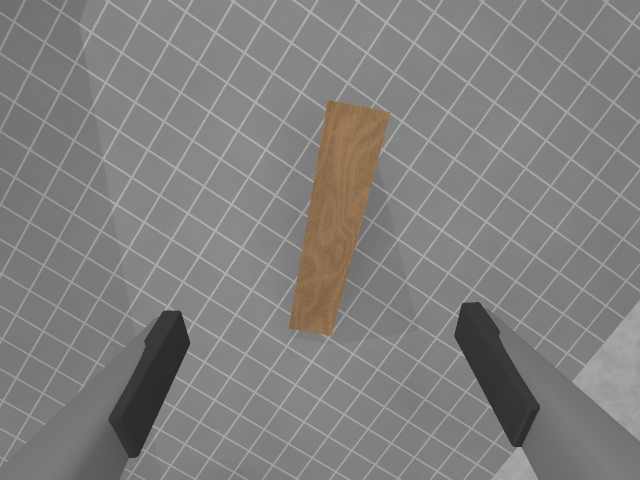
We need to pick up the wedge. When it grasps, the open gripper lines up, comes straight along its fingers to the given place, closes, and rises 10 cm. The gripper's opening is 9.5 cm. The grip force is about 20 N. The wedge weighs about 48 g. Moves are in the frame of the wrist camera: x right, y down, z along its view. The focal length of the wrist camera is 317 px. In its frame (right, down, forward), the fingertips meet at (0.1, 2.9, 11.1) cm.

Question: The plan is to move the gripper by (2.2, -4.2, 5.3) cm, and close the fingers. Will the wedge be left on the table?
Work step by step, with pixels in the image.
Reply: Open fingertips: (272, 217) and (455, 212)
Their height above the table: 1.9 cm
Way in: clear.
The fingers overlap it by 1.2 cm from their tips.
Width at the pads: 2.5 cm
Once gripped, the pads press on it head-on.
Weight: about 48 g
Center of mass: (335, 205)
The pads can hold that.
Answer: No.

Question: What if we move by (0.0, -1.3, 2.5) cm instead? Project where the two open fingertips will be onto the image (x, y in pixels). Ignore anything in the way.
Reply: (211, 281) and (431, 275)

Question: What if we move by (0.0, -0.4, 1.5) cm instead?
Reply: (202, 307) and (439, 300)
